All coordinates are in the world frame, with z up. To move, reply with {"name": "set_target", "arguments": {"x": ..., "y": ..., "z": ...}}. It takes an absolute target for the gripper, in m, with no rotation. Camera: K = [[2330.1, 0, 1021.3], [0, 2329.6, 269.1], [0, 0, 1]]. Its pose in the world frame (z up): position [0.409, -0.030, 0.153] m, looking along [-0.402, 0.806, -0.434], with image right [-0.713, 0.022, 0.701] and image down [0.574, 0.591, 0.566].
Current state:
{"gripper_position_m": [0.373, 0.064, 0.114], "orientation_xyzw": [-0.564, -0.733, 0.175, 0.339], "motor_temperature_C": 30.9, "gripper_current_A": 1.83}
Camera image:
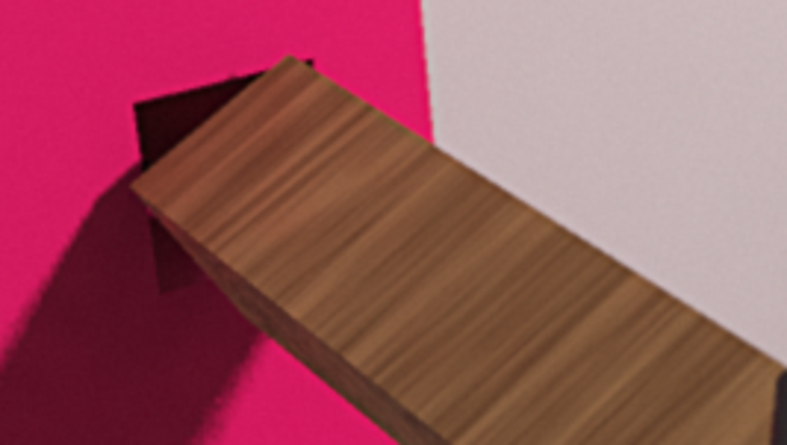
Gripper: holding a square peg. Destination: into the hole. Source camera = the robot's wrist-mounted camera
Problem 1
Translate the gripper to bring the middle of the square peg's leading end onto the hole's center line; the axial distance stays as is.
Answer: {"name": "set_target", "arguments": {"x": 0.373, "y": 0.064, "z": 0.114}}
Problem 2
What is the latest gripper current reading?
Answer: 1.83 A
